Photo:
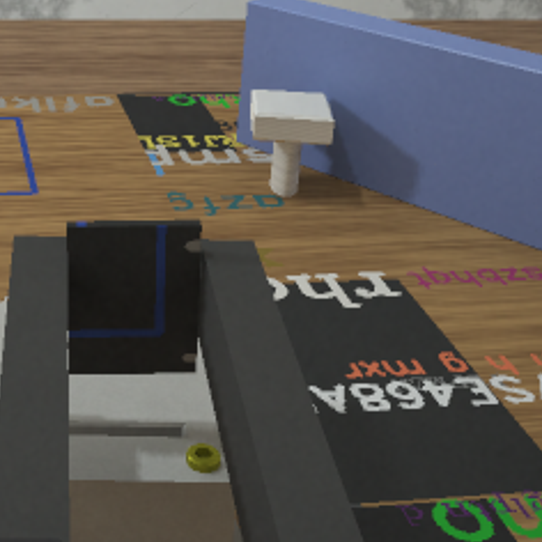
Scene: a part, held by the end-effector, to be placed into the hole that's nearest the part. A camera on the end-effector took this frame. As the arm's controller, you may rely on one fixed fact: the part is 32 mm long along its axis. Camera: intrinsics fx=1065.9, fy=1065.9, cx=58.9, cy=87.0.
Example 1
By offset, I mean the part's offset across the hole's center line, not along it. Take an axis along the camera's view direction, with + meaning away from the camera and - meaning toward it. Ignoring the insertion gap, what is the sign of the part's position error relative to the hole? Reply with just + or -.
+

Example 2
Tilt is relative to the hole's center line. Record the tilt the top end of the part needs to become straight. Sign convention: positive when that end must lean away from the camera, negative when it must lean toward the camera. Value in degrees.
3°

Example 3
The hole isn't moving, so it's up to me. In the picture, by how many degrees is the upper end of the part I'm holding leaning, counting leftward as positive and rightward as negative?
2°

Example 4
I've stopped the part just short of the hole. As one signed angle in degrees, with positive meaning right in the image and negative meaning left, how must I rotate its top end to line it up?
2°

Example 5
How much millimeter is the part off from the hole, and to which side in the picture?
2.2 mm to the right

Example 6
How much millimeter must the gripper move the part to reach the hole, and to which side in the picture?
2.2 mm to the left
